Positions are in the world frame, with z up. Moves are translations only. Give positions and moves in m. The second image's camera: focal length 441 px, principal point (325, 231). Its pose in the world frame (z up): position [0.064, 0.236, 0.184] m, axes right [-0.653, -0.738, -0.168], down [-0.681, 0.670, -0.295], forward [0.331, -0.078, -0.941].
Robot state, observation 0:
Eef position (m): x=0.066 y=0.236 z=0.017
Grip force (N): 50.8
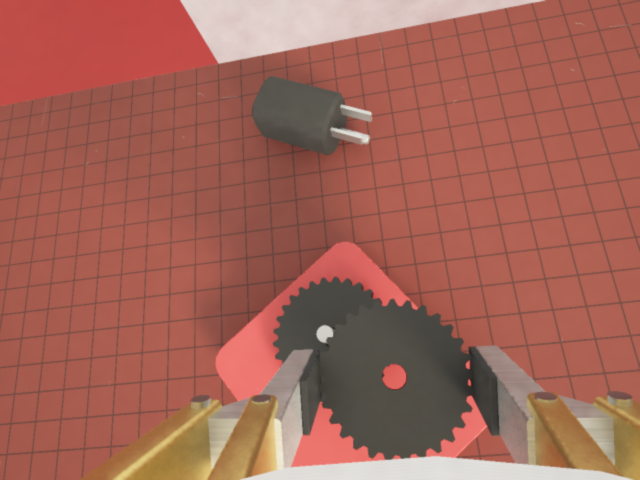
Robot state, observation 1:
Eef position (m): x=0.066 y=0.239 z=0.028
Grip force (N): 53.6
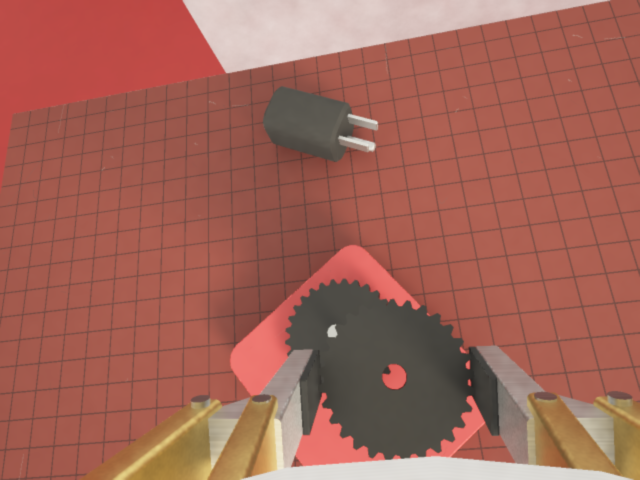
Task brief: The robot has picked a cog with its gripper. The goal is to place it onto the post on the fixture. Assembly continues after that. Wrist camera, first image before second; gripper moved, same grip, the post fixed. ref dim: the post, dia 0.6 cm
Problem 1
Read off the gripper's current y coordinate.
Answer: 0.239

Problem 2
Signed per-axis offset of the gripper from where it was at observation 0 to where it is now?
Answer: x=0.000 y=0.003 z=0.011
